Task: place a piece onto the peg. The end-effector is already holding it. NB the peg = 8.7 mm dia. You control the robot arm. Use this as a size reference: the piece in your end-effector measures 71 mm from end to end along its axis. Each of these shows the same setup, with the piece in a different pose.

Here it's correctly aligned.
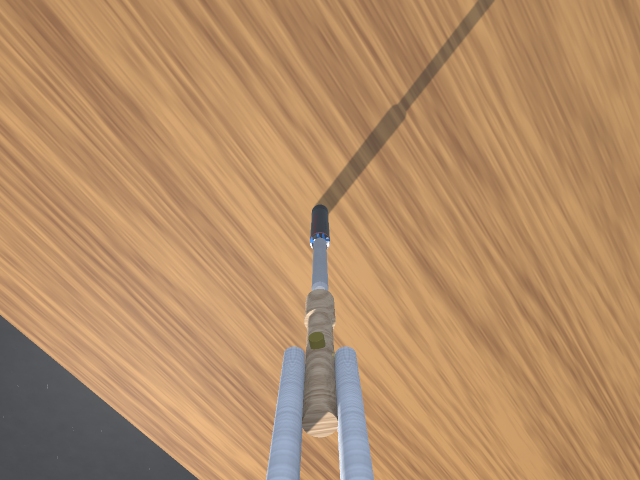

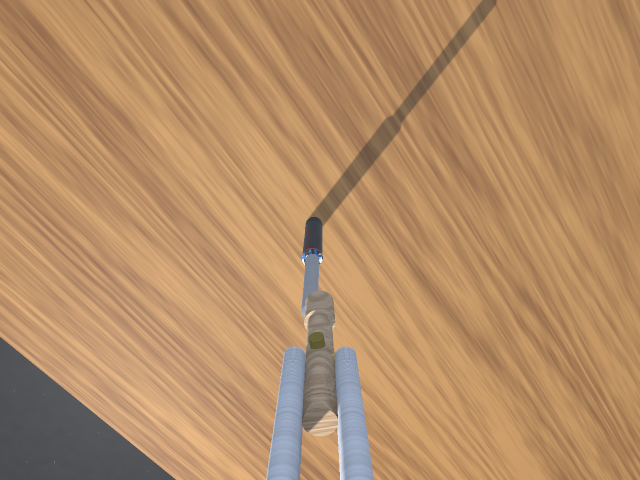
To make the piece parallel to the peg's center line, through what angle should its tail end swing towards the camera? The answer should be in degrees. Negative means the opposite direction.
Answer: -1

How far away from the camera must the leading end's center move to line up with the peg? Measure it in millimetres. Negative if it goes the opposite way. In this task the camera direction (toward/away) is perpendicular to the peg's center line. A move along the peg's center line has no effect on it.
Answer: +7

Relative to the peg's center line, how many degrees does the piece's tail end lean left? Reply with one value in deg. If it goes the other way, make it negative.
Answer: 0

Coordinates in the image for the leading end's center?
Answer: [319, 302]

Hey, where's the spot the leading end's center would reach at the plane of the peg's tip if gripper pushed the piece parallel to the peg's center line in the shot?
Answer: [319, 301]

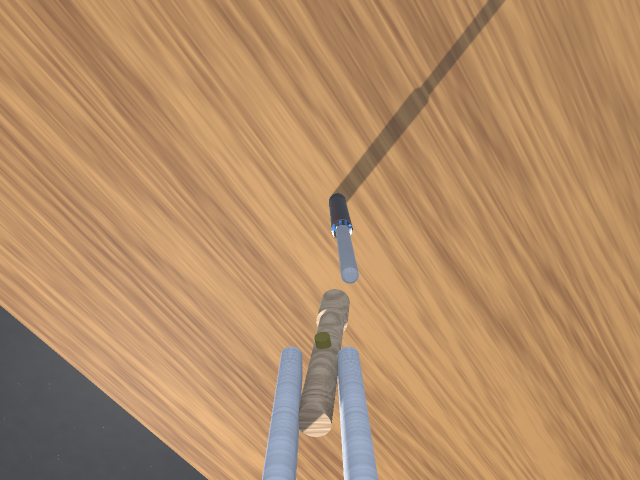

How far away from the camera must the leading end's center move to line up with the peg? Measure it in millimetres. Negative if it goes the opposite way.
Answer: -11

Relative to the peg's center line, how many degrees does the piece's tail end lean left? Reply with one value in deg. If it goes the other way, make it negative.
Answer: +8

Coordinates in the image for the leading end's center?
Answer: [335, 301]

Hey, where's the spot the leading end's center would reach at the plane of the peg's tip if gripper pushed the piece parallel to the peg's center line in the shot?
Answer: [335, 298]

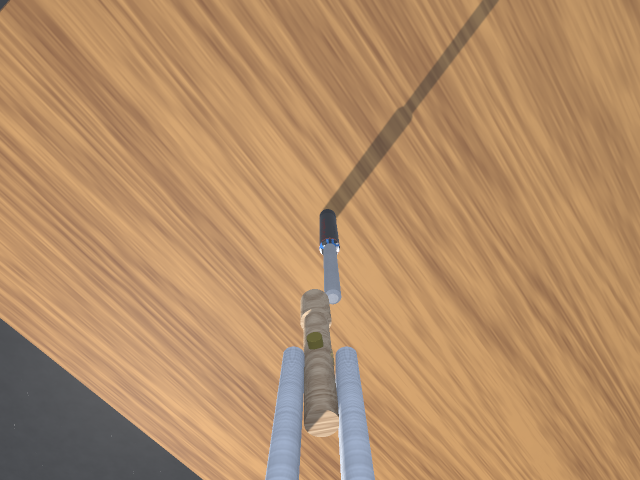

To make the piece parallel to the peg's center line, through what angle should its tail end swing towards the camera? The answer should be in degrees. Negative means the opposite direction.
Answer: 0

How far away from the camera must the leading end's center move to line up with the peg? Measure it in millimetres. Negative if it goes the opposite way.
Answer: +3

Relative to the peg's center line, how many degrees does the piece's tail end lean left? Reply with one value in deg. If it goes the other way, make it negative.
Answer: -3

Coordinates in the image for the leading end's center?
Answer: [314, 301]

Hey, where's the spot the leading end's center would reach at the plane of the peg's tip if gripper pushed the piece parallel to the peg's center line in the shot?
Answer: [314, 293]

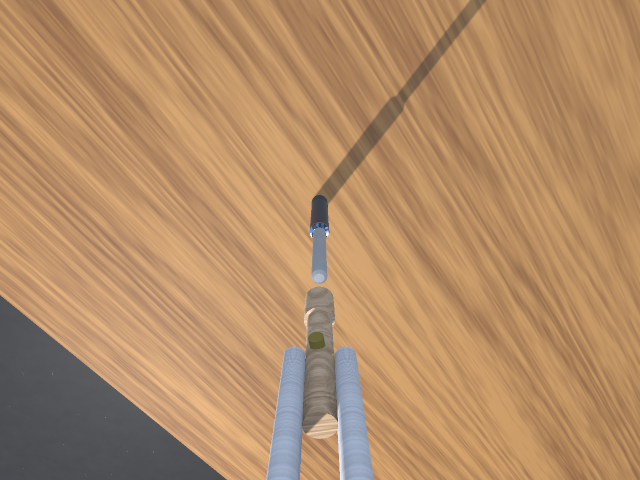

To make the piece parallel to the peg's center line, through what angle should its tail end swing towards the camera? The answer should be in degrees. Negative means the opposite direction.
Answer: 0

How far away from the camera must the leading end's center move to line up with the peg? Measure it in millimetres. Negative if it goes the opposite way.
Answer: 0

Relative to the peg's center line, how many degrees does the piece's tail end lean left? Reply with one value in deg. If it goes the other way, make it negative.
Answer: 0

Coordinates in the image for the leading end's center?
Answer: [319, 298]

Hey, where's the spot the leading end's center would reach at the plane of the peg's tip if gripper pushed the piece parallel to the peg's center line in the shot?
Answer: [319, 277]

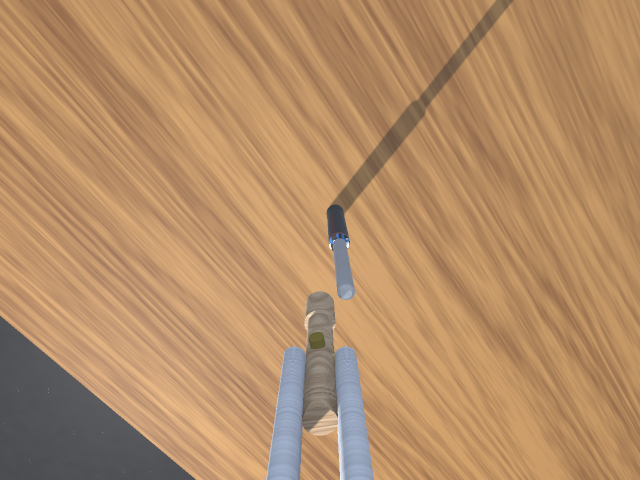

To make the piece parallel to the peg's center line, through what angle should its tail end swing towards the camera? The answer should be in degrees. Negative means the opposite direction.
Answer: -2

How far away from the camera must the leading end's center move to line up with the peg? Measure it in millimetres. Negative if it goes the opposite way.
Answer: -4

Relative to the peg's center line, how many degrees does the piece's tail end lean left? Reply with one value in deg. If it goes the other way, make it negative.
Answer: 0

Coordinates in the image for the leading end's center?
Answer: [320, 303]

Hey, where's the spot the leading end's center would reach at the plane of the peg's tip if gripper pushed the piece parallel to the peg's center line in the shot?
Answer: [320, 303]
